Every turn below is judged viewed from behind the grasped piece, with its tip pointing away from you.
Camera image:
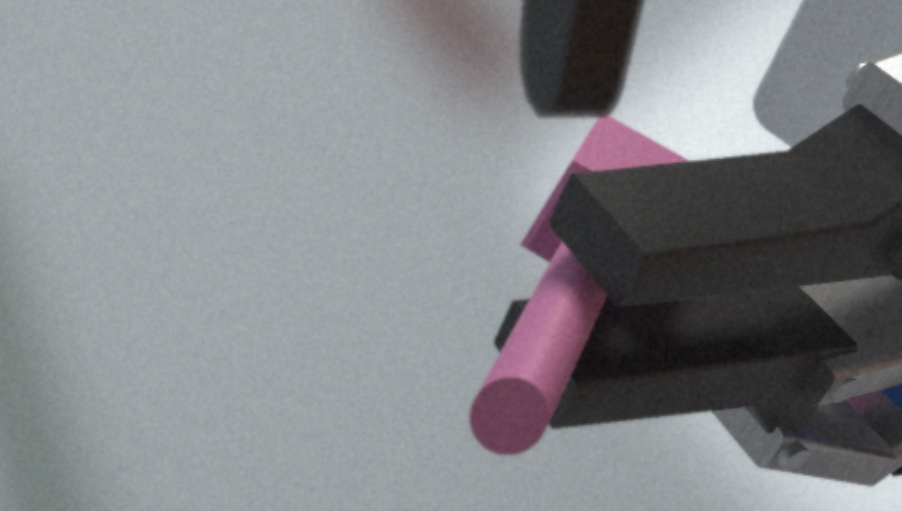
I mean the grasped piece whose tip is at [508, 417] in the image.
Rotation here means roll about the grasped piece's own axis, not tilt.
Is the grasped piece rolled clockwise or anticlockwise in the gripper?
Anticlockwise
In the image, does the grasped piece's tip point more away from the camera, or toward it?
Toward
